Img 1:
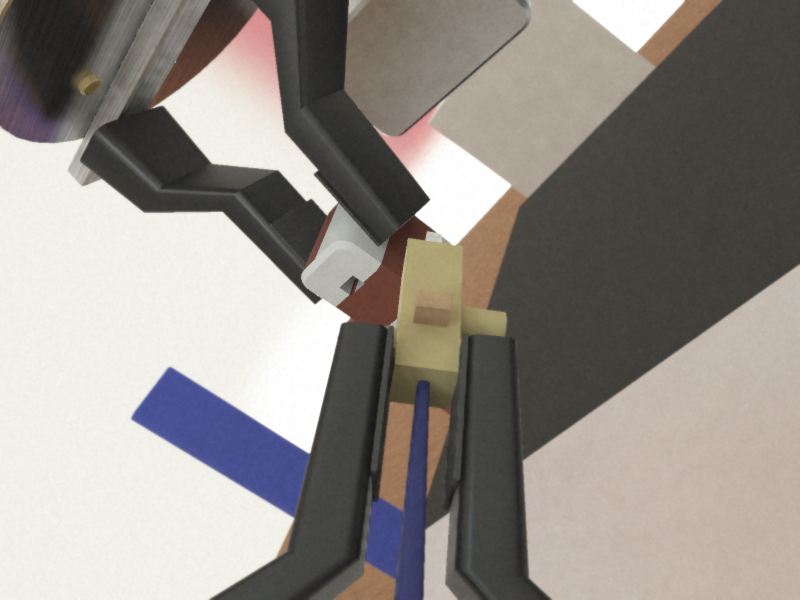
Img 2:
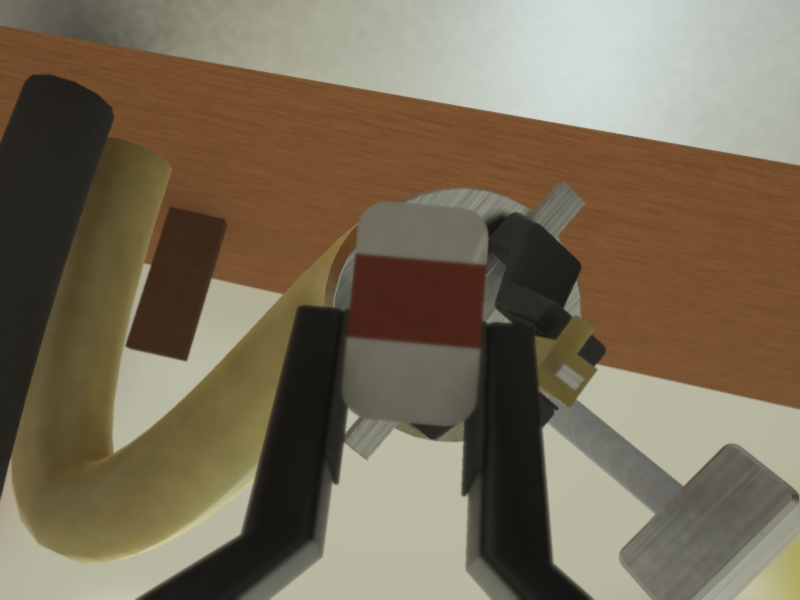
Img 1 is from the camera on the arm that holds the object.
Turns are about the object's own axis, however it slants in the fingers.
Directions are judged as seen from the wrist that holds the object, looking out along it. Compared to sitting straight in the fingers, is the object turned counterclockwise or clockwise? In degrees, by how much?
Clockwise, 4°
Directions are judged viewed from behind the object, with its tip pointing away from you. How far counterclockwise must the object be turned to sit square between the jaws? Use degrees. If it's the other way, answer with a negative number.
4
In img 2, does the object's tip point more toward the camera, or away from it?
Toward
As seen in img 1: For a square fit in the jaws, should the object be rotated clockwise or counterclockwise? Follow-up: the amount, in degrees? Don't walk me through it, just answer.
Counterclockwise, 4°
